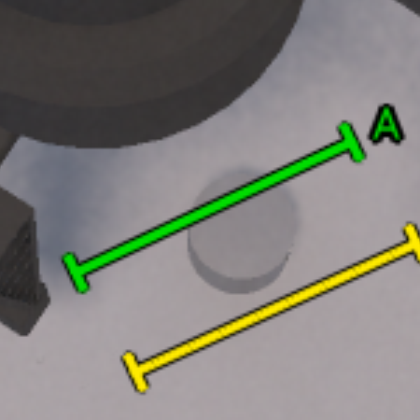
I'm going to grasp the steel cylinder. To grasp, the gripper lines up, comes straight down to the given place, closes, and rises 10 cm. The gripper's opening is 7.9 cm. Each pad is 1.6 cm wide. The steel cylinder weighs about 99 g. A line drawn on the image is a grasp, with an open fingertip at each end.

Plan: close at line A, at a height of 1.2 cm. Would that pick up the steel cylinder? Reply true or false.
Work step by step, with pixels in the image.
Open fingertips: (75, 272) and (351, 142)
Way in: clear.
The fingers overlap it by 1.1 cm from their tips.
Width at the pads: 2.6 cm
Once gripped, the pads press on it about 5° from head-on.
Weight: about 99 g
Center of mass: (240, 235), 0.8 cm horizontally from the middle of where it's gripped
The pads can hold that.
Answer: true
